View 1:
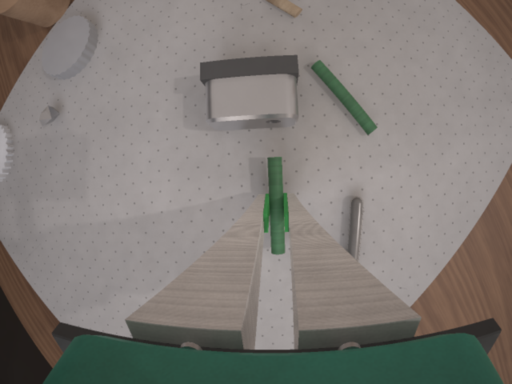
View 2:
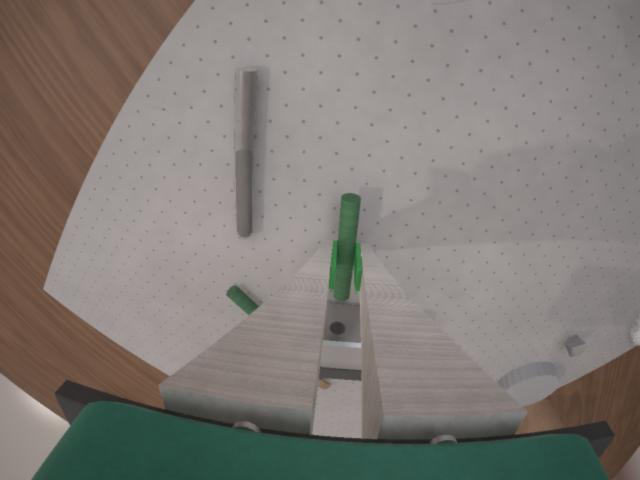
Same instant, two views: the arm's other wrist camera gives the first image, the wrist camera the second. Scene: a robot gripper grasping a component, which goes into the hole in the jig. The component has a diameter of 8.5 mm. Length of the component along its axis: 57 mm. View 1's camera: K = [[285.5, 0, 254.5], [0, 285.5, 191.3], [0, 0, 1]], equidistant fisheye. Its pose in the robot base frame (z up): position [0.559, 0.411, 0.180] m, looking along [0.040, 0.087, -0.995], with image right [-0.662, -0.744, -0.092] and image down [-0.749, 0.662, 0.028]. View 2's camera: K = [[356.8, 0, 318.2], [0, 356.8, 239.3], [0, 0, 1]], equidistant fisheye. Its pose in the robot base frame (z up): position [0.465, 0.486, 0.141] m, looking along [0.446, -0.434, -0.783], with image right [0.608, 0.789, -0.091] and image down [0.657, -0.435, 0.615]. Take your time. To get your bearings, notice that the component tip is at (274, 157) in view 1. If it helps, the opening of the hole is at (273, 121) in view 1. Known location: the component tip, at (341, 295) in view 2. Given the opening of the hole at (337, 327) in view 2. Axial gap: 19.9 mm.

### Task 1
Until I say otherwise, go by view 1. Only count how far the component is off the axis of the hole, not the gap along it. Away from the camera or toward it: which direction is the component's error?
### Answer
Away from the camera.
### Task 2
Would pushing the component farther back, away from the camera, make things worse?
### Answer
Yes
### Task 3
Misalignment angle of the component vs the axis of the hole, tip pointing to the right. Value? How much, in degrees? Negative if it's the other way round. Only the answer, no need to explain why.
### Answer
0
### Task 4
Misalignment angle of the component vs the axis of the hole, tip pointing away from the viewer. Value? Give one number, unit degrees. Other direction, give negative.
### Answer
-3
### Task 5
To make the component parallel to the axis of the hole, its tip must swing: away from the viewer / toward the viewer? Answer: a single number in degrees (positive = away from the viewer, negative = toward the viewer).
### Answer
3
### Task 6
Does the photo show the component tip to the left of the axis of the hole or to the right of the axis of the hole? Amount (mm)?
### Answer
0.1 mm left
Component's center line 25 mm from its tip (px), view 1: (276, 200)
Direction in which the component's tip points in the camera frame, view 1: [-0.05, -1.00, -0.08]
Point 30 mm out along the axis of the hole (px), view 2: (341, 290)
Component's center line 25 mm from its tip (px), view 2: (345, 257)
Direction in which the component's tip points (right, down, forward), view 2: [-0.03, 0.82, 0.58]
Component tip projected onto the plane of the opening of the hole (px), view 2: (338, 319)
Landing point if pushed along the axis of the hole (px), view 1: (273, 123)
